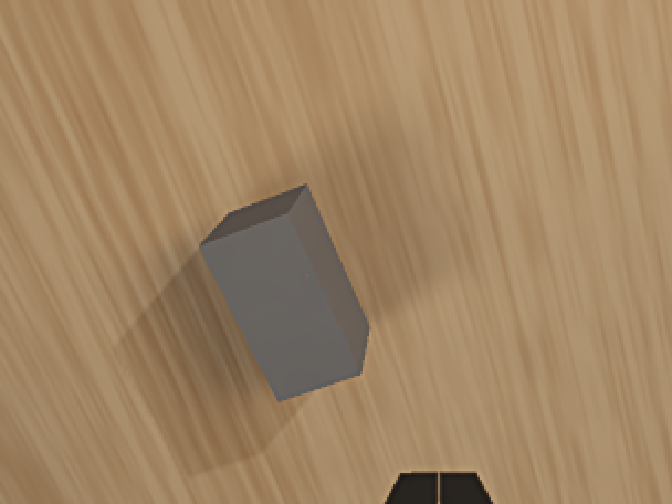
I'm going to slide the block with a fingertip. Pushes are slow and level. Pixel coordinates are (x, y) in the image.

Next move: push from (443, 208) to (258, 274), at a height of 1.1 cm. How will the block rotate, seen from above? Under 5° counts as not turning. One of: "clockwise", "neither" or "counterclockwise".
counterclockwise
